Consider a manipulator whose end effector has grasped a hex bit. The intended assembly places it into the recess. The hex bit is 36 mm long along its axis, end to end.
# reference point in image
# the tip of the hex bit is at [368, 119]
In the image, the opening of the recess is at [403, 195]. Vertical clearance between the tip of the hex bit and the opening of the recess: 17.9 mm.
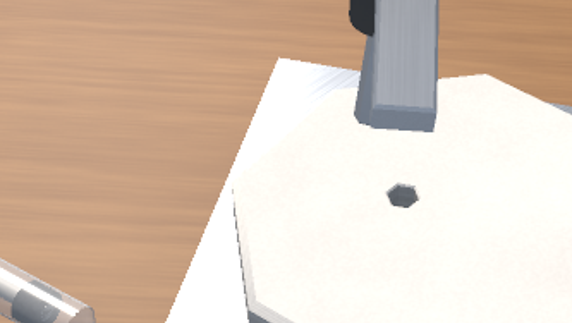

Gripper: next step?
Tilt the hex bit's top 8° to the left and 14° nearer to the camera, pivoting on its tip. Shift the hex bit 6.9 mm to the right and 2.6 mm nearer to the camera. Then guide it straight in.
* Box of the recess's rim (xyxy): [387, 184, 418, 206]
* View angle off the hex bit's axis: 60°
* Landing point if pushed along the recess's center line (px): [367, 185]
